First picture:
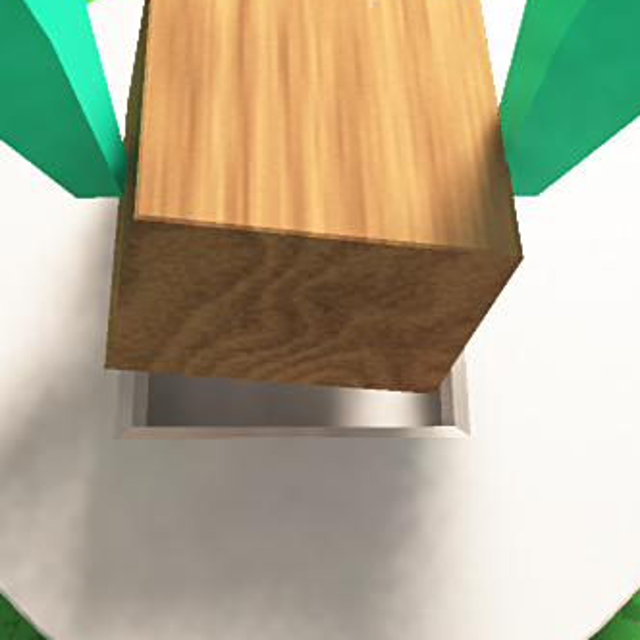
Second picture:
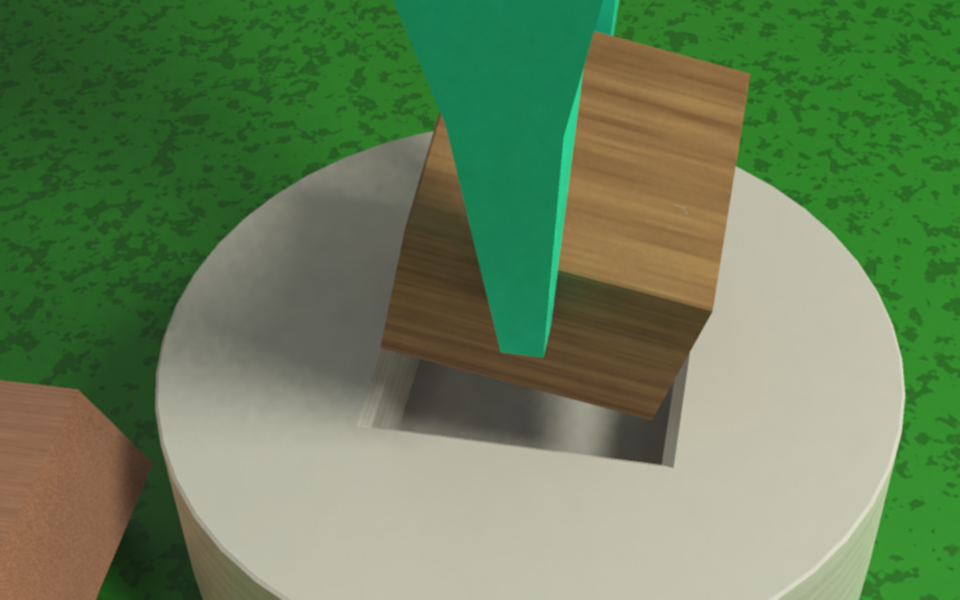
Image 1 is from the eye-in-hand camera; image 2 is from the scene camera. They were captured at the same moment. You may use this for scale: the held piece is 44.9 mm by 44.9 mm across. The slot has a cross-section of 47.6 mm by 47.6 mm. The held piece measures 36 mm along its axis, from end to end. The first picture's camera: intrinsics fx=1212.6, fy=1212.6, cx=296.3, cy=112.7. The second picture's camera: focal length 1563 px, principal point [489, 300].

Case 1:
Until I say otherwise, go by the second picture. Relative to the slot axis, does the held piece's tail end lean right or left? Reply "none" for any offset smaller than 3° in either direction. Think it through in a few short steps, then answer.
Bottom at [542, 271]
30 mm back along its center line: [579, 167]
If it were straight, that would be at [542, 128]
The difference has a component of 36.5 px right
At about 6.55 px/mm, that's 36.5 / 6.55 = 5.6 mm
Its tail end leans asin(5.6 / 30) = 11° that way, so its bottom points left
Answer: right

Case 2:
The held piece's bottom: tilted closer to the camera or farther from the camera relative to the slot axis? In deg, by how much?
farther, 15°

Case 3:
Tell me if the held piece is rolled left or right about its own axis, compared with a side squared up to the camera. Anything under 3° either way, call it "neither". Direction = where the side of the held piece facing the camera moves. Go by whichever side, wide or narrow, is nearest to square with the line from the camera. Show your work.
Across its bottom, its midline runs from [412, 236] to [671, 305]
Square to the camera, that would run from [416, 225] to [668, 316]
So it's rolled about 6° right
Answer: right

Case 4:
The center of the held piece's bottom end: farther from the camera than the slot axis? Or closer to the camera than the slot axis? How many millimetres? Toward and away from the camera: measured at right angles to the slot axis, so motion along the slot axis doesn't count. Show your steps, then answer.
The second picture: bottom at [542, 271], slot at [539, 333]
The first picture: bottom at [270, 242], slot at [292, 268]
Let g be the gap along the axis, d the offset away from the second picture's camera, and s the offset to the right in the second picture
s ≈ 0.4 mm
In the second picture it looks 10.4 mm out along the axis: 0.7 g + 0.71 d = 10.4
In the first picture it looks -3.0 mm across the axis (right is positive): -0.99 d - 0.13 s = -3.0
Solving: g = 11.8 mm, d = 3.0 mm
Answer: farther, 3.0 mm
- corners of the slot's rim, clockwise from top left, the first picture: [147, 129], [439, 128], [456, 423], [129, 424]
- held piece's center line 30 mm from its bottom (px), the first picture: [317, 113]
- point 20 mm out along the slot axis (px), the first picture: [291, 221]
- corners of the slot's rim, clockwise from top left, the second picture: [434, 227], [692, 256], [662, 456], [371, 418]
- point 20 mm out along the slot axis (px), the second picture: [539, 246]
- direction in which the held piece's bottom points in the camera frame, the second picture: [-0.16, 0.50, 0.85]
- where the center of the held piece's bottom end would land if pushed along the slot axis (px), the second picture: [542, 321]
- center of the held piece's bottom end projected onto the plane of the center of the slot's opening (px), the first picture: [273, 268]
